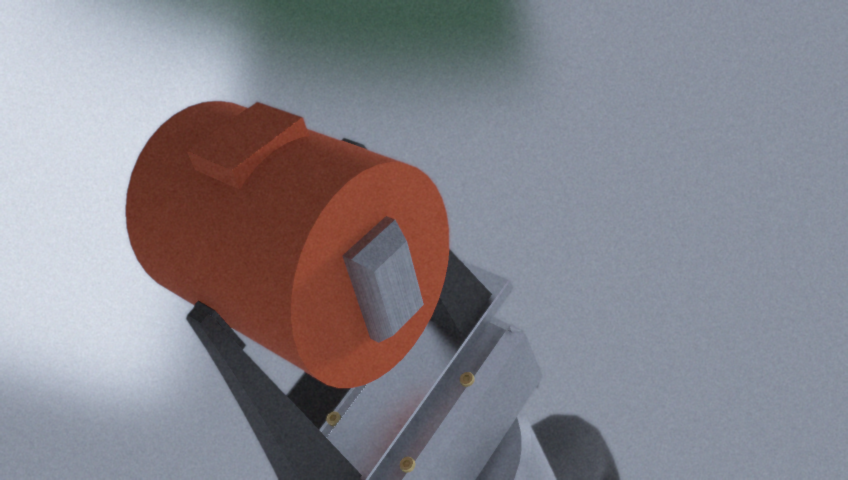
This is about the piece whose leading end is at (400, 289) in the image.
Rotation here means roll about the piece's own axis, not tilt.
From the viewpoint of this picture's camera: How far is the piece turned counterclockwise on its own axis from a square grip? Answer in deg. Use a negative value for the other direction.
-11.7

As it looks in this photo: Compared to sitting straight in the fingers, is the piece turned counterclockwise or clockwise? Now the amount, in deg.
Clockwise, 11.7 degrees

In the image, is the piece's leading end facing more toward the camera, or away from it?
Toward
